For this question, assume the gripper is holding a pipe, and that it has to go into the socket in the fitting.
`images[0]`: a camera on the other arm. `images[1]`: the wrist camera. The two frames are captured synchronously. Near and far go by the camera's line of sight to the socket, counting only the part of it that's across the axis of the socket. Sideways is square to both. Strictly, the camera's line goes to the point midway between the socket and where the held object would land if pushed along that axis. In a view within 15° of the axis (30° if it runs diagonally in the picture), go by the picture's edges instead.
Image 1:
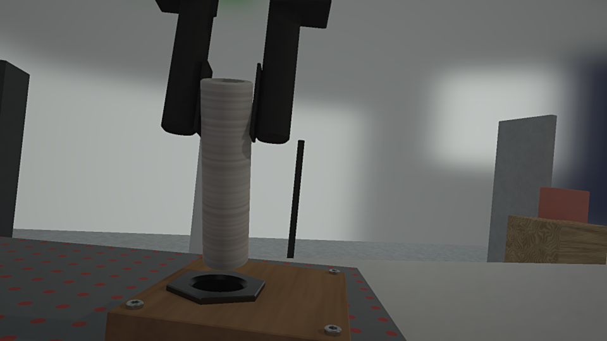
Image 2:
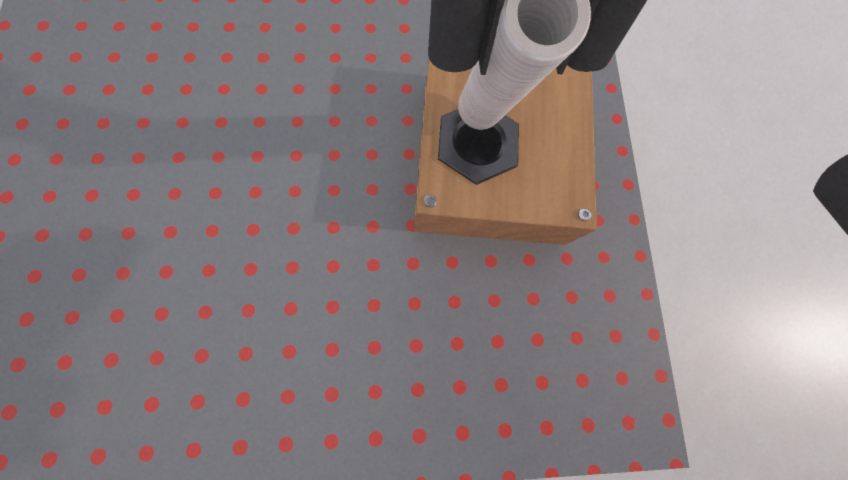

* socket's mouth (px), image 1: (218, 282)
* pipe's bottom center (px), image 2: (481, 105)
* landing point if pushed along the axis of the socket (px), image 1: (224, 274)
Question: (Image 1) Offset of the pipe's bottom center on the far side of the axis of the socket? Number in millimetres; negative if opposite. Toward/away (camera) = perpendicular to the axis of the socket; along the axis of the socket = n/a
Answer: +11.1
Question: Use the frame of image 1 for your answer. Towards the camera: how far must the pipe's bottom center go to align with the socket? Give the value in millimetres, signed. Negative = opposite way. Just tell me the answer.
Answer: +11.1
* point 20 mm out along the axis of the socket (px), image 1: (223, 230)
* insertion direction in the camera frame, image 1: [-0.09, 1.00, -0.02]
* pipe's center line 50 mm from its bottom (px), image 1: (226, 140)
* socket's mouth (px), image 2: (479, 139)
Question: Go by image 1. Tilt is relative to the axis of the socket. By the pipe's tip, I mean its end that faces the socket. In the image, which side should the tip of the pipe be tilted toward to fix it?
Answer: Left
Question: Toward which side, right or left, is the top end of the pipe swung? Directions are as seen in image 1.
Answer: left
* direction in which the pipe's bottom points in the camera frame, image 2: [-0.04, -0.10, 0.99]
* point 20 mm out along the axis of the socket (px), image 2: (490, 113)
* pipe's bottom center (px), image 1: (225, 257)
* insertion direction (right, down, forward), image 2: [-0.06, 0.22, 0.97]
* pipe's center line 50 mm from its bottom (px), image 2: (516, 56)
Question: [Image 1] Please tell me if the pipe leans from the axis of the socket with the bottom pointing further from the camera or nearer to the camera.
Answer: further
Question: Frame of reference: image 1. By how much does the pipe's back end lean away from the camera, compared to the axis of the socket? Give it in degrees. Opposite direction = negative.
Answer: -18
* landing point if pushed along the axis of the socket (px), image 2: (477, 115)
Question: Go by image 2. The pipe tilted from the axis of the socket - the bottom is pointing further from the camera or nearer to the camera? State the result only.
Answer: further
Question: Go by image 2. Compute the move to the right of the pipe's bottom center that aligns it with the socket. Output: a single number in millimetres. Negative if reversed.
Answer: +4.4
